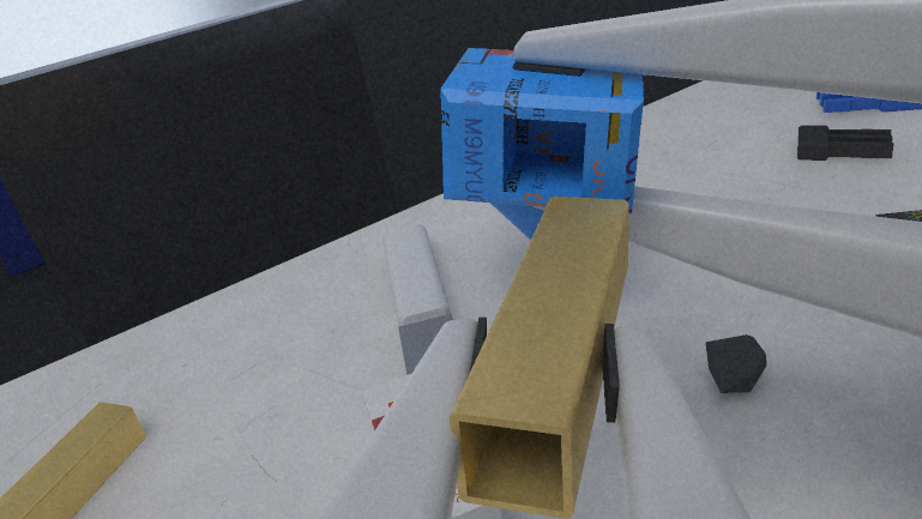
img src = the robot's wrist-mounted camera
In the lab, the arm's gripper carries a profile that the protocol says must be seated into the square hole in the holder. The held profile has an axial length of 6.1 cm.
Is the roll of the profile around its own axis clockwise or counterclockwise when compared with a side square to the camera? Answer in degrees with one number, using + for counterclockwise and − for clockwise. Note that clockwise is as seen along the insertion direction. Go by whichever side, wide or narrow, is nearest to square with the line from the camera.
17

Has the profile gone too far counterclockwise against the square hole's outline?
Yes

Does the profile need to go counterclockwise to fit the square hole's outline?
No

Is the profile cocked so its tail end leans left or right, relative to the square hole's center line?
left

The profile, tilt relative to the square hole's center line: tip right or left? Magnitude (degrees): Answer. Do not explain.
right, 6 degrees

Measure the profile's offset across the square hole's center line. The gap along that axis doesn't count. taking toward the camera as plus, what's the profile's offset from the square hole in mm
-11.0 mm

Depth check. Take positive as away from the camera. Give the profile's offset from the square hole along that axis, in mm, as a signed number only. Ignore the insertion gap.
+11.0

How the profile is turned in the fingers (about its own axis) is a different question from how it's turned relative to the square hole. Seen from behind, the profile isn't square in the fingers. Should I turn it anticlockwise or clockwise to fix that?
clockwise

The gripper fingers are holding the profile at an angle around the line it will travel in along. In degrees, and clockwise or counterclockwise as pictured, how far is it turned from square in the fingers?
4 degrees, counterclockwise

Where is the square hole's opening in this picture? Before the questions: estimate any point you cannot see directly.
(543,158)

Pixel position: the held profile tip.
(589,233)

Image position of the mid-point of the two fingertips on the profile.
(544,337)

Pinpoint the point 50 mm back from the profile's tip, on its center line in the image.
(531,406)

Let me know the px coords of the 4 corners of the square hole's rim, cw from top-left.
(503,117), (586,123), (581,197), (502,191)

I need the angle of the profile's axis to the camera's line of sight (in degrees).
30 degrees

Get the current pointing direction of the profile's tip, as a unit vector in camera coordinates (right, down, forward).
[0.25, -0.46, 0.85]

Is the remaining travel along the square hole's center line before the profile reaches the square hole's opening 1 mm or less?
no

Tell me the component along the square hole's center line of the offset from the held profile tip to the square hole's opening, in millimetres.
6.5 mm

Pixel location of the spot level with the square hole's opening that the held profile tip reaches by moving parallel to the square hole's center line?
(590,217)
